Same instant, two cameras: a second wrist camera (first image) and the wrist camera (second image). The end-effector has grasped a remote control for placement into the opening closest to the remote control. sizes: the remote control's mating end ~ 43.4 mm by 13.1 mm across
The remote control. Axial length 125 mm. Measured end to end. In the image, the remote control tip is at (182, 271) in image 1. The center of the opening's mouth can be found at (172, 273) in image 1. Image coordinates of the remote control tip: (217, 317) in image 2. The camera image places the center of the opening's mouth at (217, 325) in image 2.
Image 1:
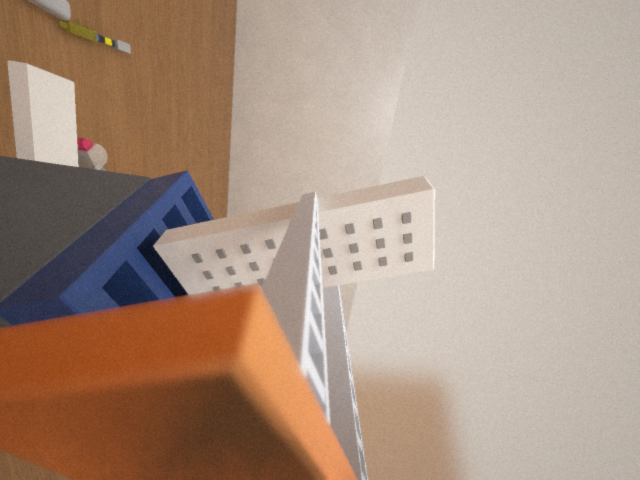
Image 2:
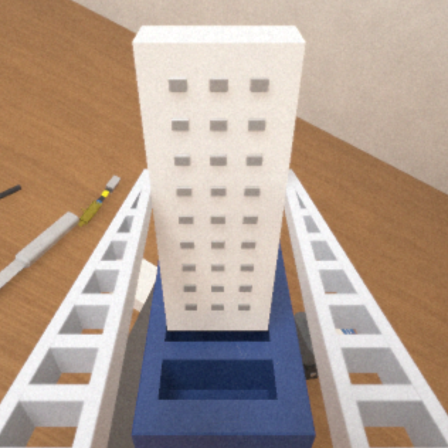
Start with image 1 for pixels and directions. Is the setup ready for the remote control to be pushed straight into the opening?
Yes. It's lined up and straight, so push it straight in.
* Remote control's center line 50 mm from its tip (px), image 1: (274, 254)
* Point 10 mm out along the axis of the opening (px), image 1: (189, 269)
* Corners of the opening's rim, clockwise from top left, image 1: (154, 227), (199, 292), (188, 314), (136, 248)
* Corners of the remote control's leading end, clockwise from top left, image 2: (171, 306), (262, 306), (265, 329), (169, 329)
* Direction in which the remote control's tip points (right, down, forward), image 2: [0.00, 0.81, 0.59]
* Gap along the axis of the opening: 5.7 mm
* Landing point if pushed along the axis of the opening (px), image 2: (217, 325)
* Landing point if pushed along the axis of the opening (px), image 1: (172, 273)
